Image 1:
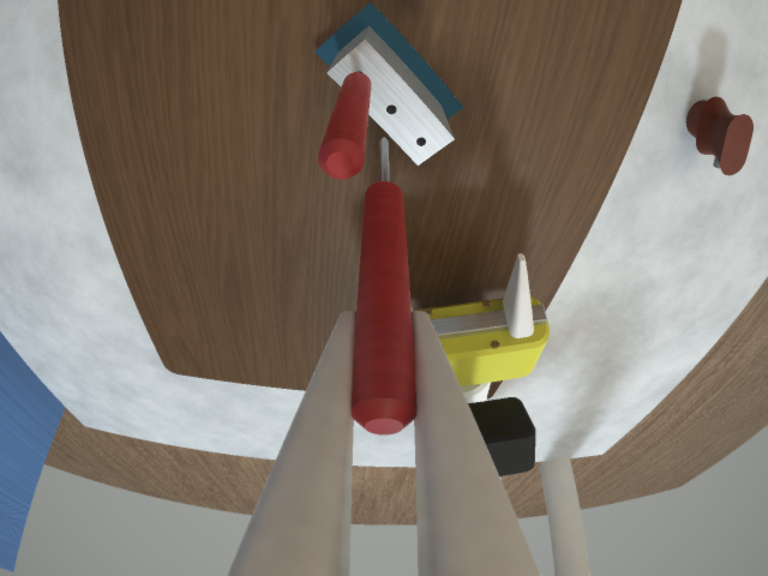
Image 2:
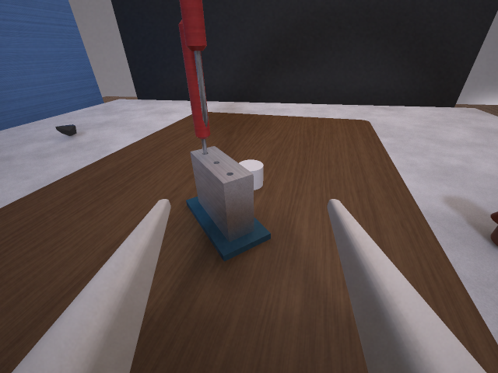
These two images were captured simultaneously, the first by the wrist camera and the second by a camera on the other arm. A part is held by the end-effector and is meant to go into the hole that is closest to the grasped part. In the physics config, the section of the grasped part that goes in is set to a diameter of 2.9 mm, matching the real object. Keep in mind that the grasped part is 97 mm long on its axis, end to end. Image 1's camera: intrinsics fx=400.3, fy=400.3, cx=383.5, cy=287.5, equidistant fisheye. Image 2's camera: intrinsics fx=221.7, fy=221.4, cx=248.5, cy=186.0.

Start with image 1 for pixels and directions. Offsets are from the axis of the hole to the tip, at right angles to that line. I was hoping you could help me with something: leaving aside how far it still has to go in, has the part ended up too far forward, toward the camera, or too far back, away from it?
back
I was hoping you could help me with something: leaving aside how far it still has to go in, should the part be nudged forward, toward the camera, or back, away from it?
forward
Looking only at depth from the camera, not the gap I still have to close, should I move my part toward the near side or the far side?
Toward the near side.
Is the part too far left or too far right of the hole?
left
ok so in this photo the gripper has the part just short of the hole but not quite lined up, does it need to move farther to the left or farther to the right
farther to the right
